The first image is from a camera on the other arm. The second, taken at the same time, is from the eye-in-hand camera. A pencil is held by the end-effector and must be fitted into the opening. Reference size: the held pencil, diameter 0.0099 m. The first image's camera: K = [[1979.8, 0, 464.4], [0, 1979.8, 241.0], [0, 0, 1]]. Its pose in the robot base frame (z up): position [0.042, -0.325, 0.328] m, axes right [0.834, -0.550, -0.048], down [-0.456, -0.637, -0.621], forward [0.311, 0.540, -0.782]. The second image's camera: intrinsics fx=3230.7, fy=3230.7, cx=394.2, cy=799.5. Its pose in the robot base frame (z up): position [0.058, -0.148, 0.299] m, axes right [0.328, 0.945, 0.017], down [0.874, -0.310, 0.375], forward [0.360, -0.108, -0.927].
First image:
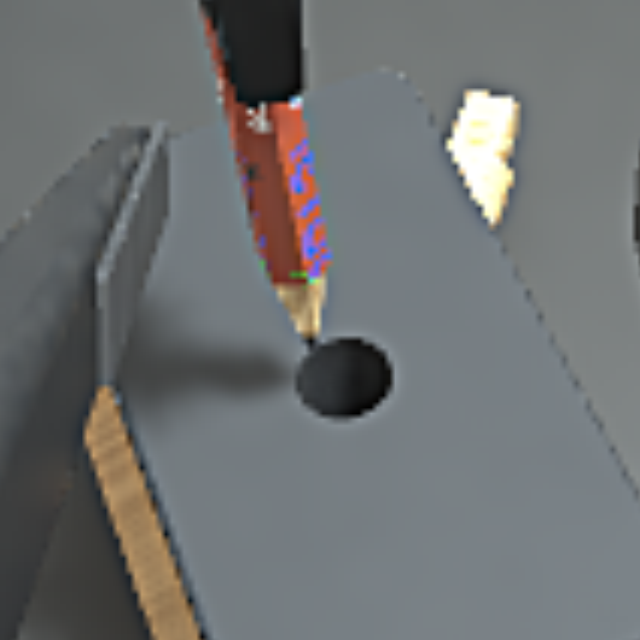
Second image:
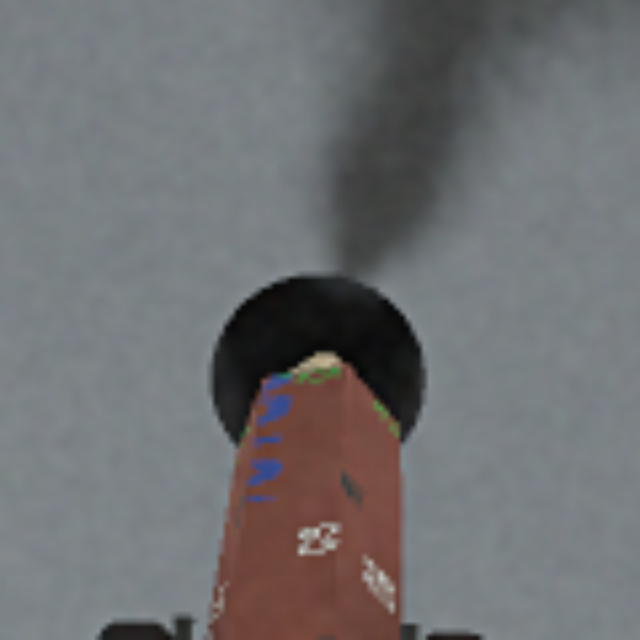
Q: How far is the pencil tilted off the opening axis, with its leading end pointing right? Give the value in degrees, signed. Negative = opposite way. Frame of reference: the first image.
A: 0.7
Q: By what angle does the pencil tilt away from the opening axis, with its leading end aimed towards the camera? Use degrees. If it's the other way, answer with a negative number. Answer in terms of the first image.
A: -0.9
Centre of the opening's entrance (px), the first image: [344, 377]
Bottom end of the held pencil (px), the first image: [313, 348]
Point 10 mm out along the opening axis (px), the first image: [337, 339]
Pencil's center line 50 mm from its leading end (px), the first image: [265, 124]
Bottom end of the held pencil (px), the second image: [324, 357]
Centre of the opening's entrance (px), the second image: [318, 380]
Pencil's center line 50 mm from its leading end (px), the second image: [307, 588]
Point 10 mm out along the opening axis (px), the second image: [317, 419]
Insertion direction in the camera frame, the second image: [-0.02, -0.38, 0.93]
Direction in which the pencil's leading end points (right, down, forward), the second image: [0.00, -0.36, 0.93]
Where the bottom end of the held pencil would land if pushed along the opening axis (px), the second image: [325, 326]
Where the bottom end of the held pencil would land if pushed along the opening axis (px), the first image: [319, 381]
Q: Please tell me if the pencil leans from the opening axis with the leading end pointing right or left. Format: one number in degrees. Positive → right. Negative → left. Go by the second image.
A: 0.8
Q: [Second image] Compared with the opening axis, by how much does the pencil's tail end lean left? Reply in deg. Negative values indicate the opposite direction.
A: 0.8
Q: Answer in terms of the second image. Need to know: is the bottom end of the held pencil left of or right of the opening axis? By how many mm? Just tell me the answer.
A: Right, 0.5 mm
